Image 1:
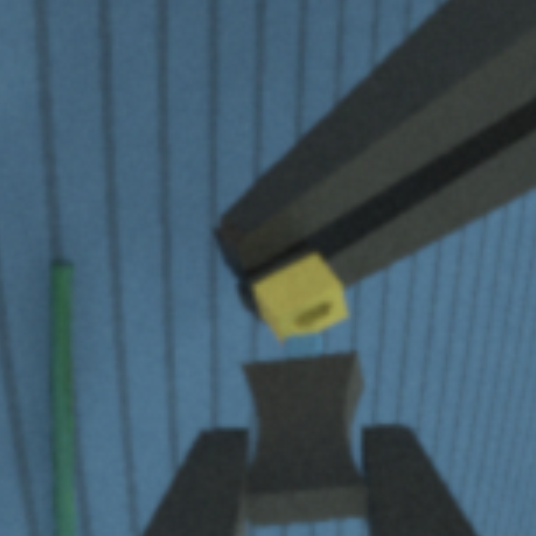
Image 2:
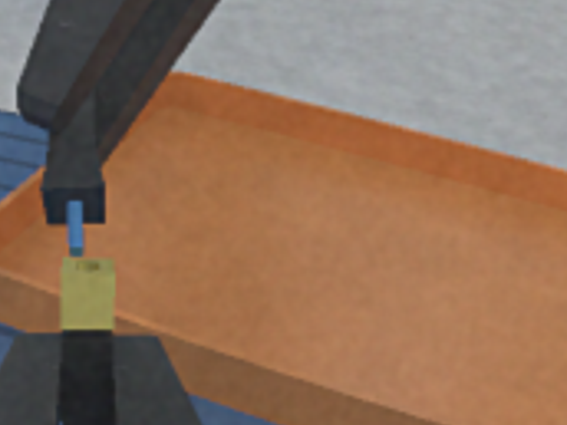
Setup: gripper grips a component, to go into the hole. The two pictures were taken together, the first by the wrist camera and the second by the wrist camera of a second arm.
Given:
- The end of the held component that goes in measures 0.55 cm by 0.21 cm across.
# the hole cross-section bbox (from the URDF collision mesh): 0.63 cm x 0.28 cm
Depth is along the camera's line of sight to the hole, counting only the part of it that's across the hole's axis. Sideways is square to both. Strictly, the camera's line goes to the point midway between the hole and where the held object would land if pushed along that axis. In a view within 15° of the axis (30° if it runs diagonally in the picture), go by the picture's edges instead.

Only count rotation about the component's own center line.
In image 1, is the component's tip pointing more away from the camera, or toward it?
away
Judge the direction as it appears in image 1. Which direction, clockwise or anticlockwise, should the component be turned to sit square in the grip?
clockwise
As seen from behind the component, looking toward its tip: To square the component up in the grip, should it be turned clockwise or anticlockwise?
clockwise
